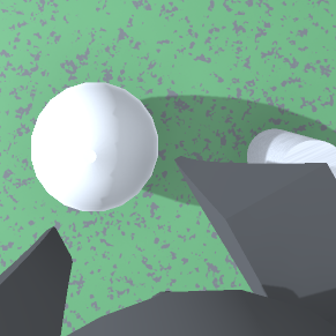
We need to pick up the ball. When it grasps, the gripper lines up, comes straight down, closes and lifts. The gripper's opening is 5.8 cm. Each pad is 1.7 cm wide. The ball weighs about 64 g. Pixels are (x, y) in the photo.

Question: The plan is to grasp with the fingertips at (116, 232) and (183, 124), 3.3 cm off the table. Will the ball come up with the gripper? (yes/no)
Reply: no
